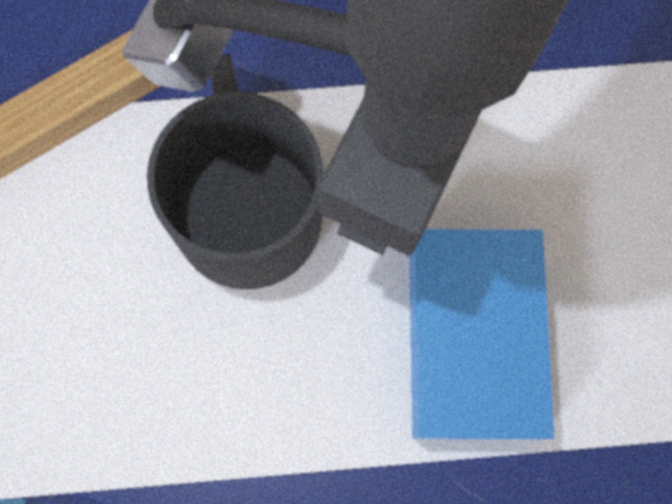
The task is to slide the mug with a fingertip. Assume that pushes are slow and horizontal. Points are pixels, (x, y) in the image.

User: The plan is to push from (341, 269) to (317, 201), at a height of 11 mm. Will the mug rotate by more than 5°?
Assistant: Yes

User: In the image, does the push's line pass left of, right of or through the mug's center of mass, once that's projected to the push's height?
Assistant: Right of it

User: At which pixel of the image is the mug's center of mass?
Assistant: (241, 190)
